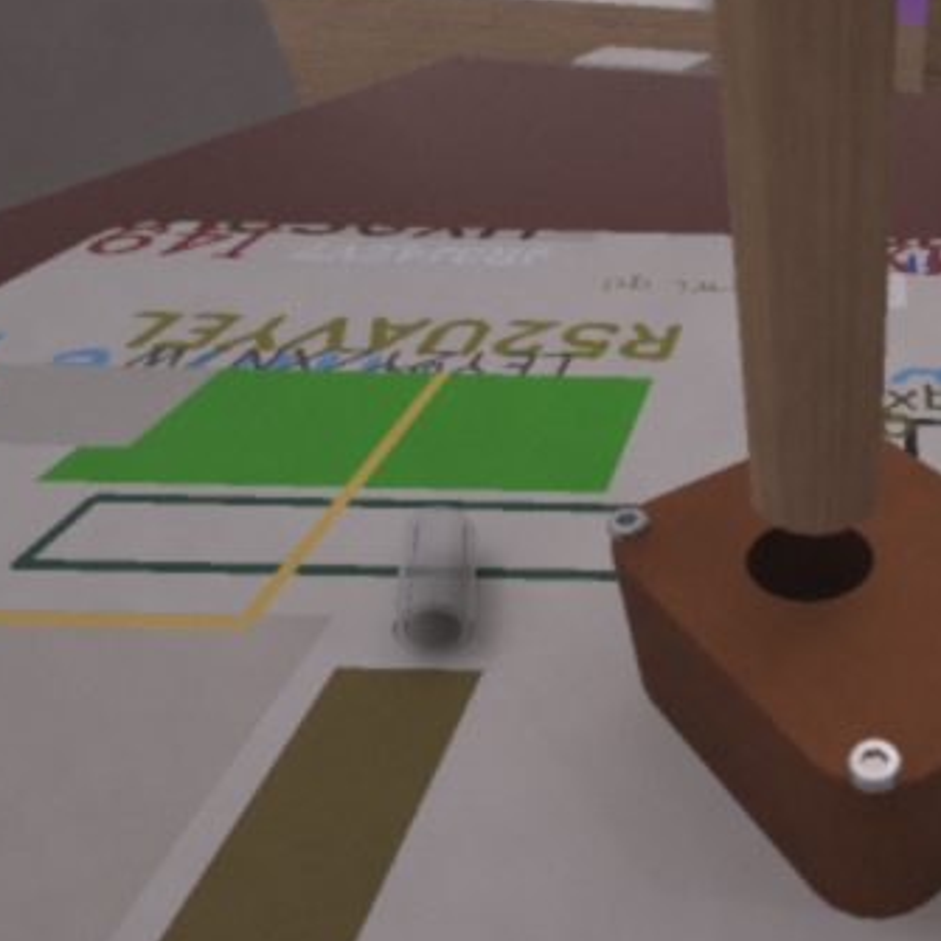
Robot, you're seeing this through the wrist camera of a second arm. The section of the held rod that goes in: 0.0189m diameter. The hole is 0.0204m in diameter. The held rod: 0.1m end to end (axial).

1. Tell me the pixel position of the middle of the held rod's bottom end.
(816, 506)
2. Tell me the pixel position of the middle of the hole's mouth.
(810, 558)
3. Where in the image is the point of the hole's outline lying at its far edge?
(809, 519)
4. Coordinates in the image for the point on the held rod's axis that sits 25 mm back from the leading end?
(813, 348)
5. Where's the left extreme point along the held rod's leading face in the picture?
(766, 507)
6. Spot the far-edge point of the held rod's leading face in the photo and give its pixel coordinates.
(815, 479)
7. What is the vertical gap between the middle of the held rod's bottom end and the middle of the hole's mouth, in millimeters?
11.6
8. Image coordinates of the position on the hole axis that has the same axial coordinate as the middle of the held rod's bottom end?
(807, 499)
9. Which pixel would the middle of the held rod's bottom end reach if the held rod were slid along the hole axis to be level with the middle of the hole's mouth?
(818, 565)
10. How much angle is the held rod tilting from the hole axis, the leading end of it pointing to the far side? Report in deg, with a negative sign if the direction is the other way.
-2
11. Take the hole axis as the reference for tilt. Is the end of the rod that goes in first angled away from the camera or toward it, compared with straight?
toward
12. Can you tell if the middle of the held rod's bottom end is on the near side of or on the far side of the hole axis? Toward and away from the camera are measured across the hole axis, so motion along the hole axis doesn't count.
near side
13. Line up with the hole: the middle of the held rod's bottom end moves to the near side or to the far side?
far side
